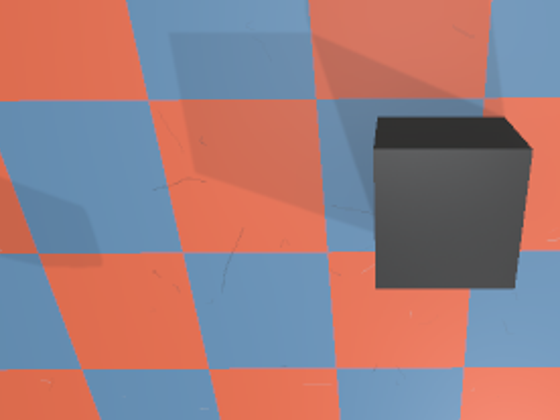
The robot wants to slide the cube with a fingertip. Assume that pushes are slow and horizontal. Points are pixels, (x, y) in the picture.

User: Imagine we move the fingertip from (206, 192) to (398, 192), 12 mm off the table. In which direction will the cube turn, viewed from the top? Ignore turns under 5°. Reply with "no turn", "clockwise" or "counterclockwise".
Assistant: no turn
